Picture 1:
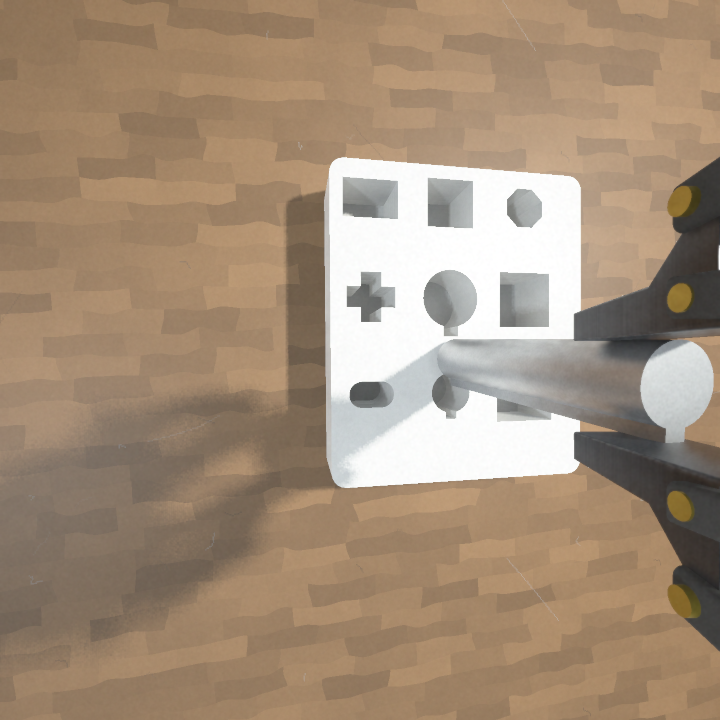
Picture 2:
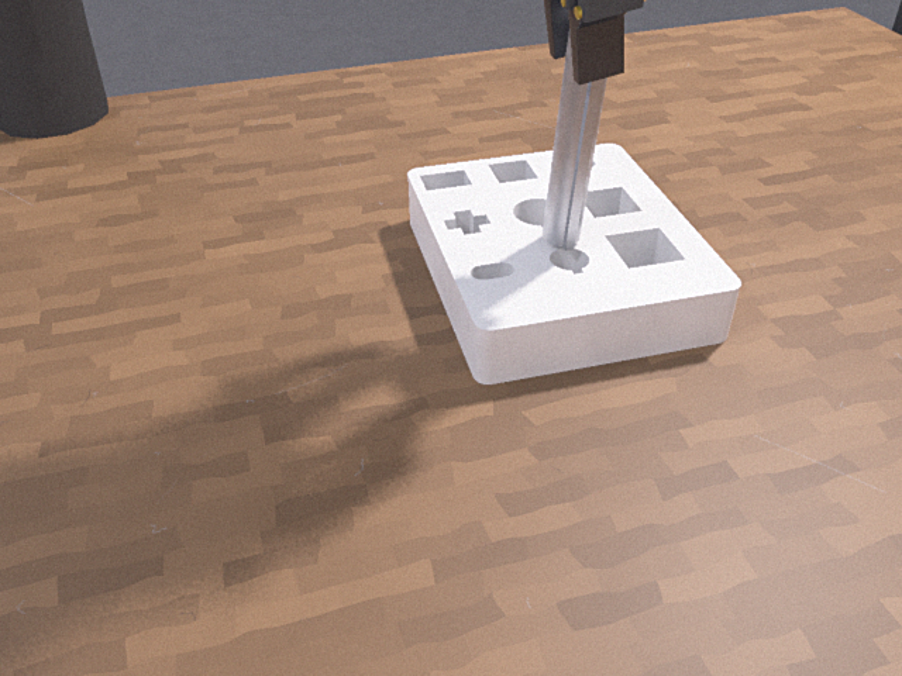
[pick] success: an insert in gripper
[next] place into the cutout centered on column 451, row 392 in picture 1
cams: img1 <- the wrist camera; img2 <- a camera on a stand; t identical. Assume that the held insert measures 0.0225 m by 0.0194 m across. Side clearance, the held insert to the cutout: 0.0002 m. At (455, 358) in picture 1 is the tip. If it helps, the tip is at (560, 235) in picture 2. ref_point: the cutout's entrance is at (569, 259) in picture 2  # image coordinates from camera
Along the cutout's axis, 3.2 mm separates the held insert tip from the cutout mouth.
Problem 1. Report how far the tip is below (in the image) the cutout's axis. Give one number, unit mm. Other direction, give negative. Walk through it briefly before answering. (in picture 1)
Tip at (455, 358), cutout at (451, 392)
Gap along the axis ≈ 3.2 mm
Pushed straight in, it lands at (453, 358)
Its miss has a component of 33.8 px toward the top of the picture
Scale that way ≈ 2.02 px/mm
Offset = 33.8 / 2.02 = 16.7 mm
=> -16.7

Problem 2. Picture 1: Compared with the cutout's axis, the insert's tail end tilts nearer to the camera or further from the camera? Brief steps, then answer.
If it were straight, the insert would be seen about 24° from end-on
It's seen about 26° from end-on
Its tail end leans 26 - 24 = 2° further from the camera, so its tip points nearer to the camera
=> Further

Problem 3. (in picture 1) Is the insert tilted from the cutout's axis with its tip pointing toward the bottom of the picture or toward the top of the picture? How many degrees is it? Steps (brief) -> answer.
Tip at (455, 358)
50 mm back along its center line: (518, 366)
If it were straight, that would be at (513, 359)
The difference has a component of 6.1 px toward the bottom of the picture
At about 2.8 px/mm, that's 6.1 / 2.8 = 2.2 mm
Its tail end leans asin(2.2 / 50) = 3° that way, so its tip points toward the top of the picture
=> 3 degrees up
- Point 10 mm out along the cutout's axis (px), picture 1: (459, 394)
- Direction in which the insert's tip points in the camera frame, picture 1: [-0.21, -0.06, 0.98]
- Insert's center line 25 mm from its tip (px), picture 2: (567, 193)
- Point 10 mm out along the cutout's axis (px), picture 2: (571, 241)
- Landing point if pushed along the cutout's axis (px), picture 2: (560, 240)
